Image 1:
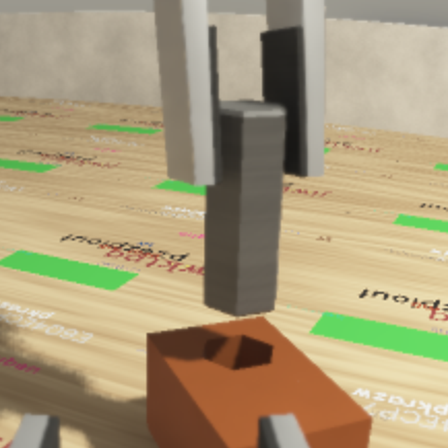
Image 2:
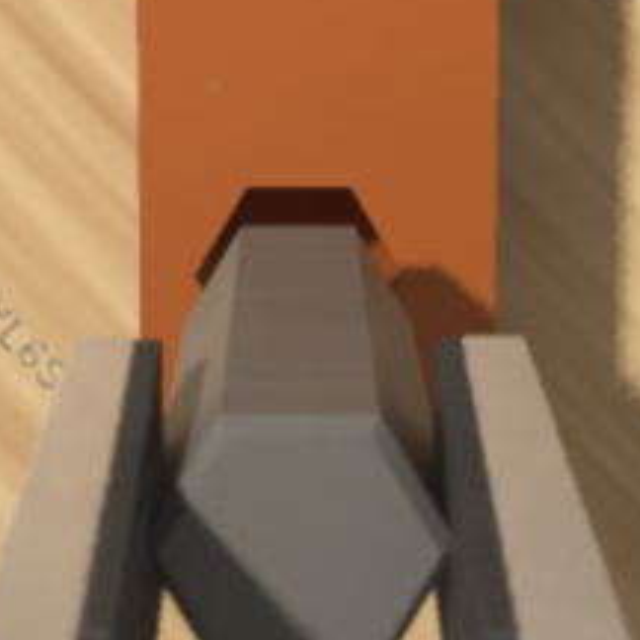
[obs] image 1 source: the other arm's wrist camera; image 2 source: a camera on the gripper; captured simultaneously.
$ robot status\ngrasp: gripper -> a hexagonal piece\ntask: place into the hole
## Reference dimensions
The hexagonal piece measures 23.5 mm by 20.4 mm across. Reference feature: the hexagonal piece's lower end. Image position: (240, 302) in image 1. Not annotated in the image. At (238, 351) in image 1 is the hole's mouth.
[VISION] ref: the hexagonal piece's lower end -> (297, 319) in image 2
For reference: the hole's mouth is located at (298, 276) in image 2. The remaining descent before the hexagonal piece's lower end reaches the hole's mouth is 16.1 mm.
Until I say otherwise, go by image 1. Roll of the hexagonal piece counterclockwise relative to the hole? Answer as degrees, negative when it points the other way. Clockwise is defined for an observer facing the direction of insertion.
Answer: 0

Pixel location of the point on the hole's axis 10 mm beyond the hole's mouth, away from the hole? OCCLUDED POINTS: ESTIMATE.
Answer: (239, 321)

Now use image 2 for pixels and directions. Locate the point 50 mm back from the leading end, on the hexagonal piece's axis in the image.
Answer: (299, 513)

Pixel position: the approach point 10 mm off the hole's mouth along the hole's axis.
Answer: (298, 302)

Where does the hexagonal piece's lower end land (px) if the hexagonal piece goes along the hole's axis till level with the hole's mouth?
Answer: (297, 276)

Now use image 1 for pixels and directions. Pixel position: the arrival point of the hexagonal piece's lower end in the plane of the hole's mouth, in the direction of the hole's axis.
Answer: (238, 351)
